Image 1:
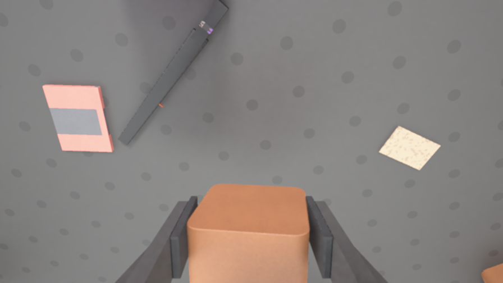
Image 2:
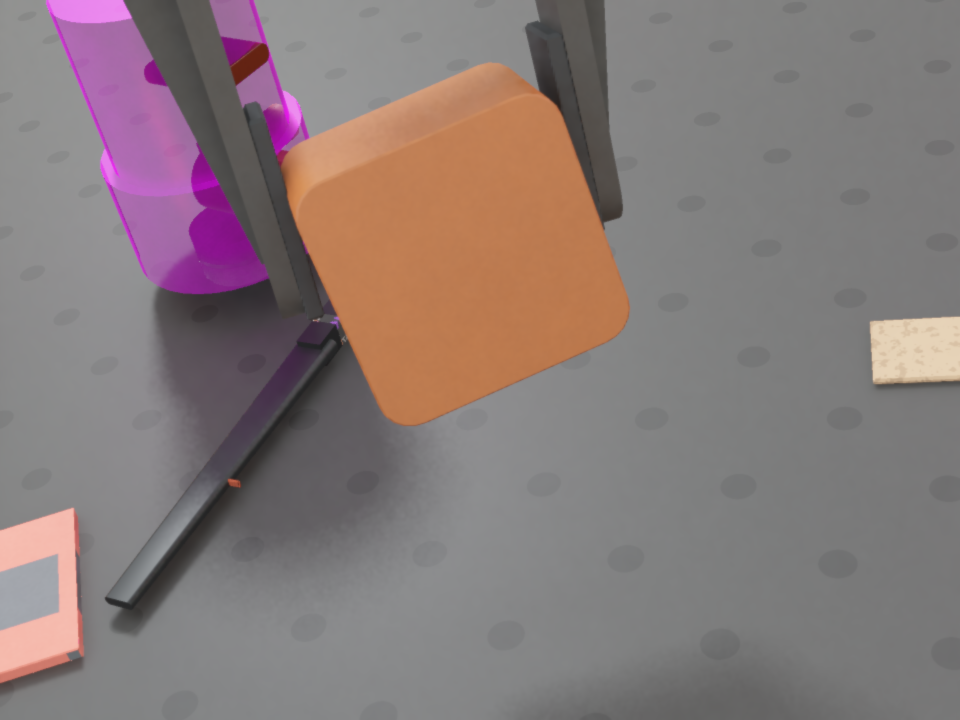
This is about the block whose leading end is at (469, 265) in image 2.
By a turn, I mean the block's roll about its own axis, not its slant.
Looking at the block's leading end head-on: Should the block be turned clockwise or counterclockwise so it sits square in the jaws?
Clockwise
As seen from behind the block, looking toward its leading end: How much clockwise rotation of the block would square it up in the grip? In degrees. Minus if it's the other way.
-7
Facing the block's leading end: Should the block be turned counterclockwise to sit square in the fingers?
No
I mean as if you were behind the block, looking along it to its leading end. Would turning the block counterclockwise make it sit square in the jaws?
Yes
